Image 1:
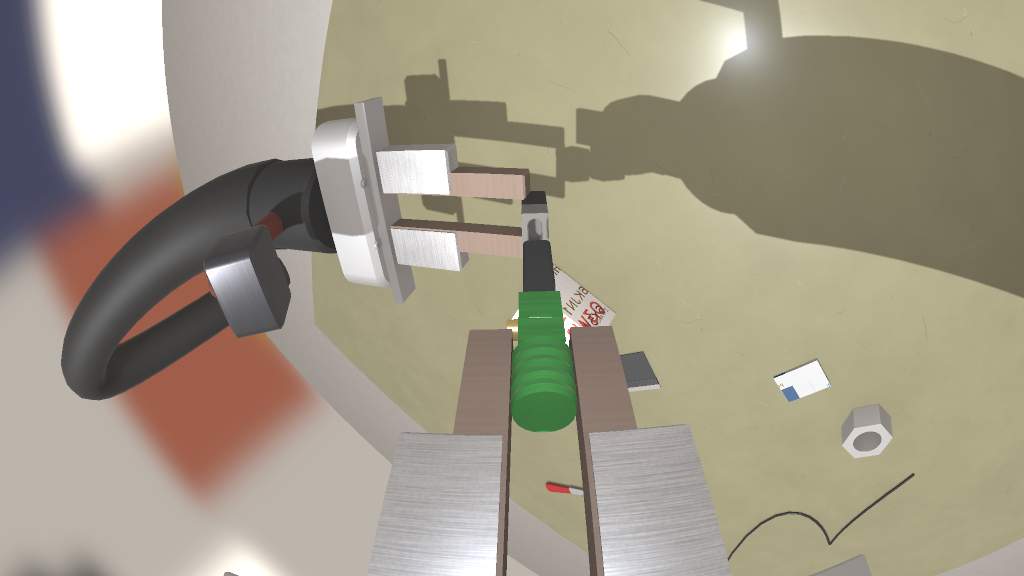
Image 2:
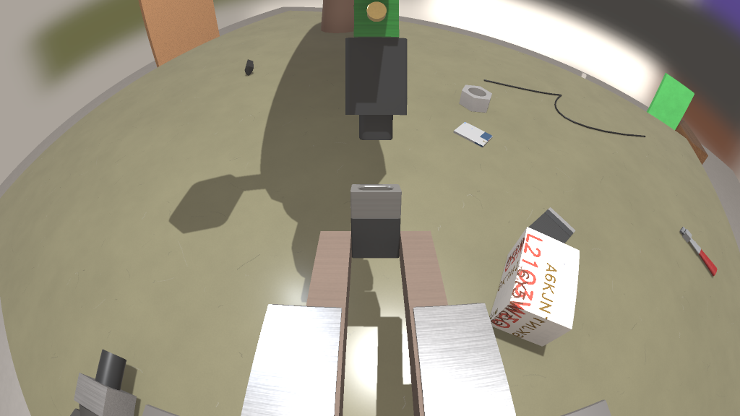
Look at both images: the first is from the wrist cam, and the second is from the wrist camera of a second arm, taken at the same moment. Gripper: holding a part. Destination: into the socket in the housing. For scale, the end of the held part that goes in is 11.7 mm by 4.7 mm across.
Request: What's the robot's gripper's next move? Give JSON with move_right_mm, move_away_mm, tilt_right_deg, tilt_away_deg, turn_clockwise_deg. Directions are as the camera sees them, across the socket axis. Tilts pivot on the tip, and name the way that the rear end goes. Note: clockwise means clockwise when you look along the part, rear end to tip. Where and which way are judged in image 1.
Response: {"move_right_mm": 0.0, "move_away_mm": 0.0, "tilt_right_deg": 0, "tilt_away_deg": 0, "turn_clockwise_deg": 0}
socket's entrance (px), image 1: [535, 233]
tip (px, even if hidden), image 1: [536, 254]
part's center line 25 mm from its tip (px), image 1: [538, 292]
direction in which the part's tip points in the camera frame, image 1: [0.02, -0.56, 0.83]
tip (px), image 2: [376, 139]
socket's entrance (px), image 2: [375, 187]
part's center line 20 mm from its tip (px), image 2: [376, 82]
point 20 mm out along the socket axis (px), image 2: [376, 132]
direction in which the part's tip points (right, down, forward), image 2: [0.00, 0.95, 0.33]
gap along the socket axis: 17.6 mm
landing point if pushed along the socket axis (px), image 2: [375, 187]
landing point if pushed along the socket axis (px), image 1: [535, 233]
